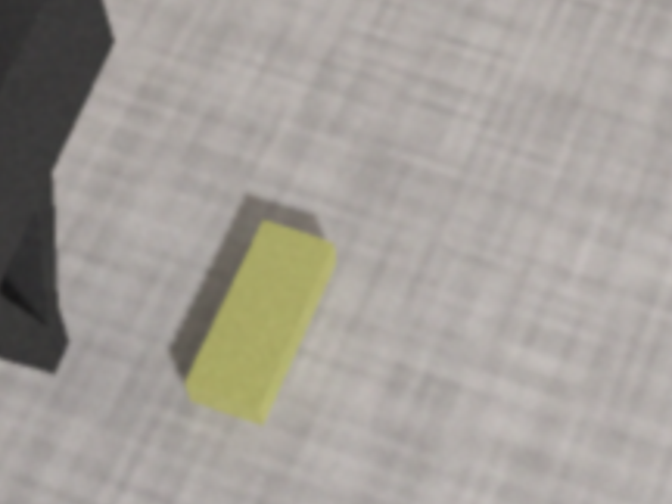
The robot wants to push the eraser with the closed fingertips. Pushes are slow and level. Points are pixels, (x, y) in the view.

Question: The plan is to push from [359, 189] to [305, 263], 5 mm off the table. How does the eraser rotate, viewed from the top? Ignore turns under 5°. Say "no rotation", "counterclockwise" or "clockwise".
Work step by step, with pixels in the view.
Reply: In the view, it goes mostly down.
The center of mass is at [263, 321].
The push's line passes through the center of mass.
Pushing down, through the center of mass, slides it with almost no turn.
Answer: no rotation
